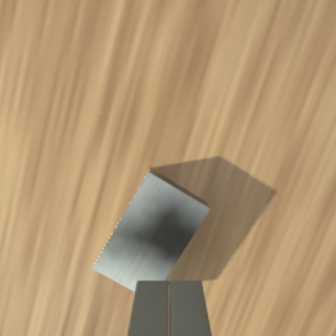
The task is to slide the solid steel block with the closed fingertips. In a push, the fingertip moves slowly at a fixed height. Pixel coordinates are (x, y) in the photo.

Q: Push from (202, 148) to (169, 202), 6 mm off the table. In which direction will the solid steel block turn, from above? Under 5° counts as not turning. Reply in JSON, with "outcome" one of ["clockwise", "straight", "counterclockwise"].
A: {"outcome": "straight"}
